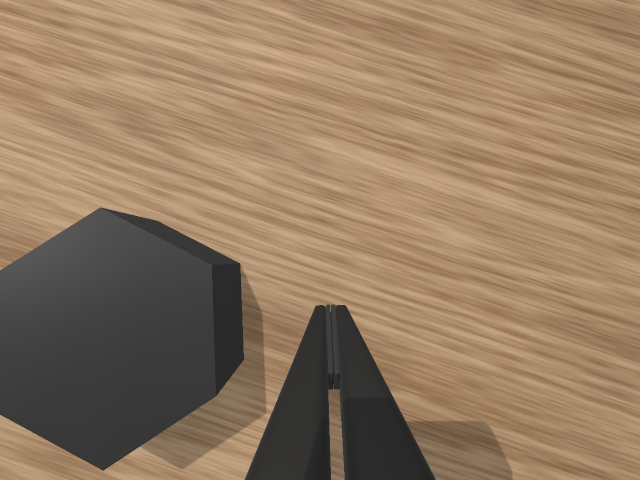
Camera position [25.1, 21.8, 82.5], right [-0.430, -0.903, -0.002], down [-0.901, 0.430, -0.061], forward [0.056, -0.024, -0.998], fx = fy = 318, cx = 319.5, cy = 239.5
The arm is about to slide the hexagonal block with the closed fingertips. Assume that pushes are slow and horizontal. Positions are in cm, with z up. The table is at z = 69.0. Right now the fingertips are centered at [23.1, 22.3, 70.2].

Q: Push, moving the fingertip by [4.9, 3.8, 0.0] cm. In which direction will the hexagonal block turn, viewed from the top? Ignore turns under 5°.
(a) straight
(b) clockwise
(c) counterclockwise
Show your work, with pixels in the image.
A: The push goes from [330, 312] to [187, 240].
In the image, it goes mostly left.
The center of mass is at [135, 324]. Projected to the push's height, it's at [143, 321].
The push's line passes above the center of mass.
Pushing left, above the center of mass, turns it counterclockwise.
Answer: c

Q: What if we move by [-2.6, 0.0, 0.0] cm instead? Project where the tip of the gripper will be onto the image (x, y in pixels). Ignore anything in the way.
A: [360, 375]

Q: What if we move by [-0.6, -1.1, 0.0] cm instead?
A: [363, 315]

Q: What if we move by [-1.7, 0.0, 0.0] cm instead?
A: [350, 354]
